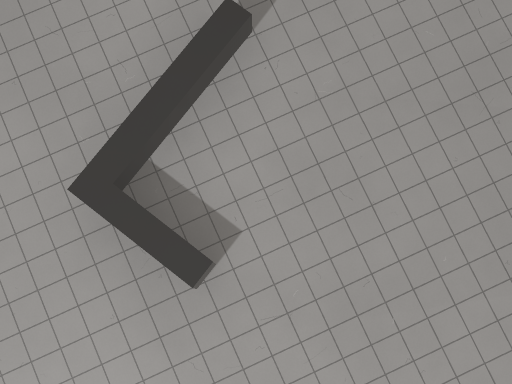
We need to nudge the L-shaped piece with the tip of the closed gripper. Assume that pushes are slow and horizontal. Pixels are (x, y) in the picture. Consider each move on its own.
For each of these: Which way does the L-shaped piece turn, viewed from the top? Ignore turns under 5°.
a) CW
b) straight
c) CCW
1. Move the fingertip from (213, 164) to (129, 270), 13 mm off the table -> a
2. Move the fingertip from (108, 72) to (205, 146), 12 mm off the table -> a
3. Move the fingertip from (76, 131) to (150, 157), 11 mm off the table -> c
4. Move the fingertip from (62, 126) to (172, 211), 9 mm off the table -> c
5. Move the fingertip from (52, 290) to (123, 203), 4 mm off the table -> b
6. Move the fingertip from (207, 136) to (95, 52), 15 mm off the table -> c
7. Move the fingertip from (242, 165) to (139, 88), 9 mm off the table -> c
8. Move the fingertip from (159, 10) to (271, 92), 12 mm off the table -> a
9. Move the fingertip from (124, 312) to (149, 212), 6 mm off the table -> b
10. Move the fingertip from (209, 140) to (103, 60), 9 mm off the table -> c
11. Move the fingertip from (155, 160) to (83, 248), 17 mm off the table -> b
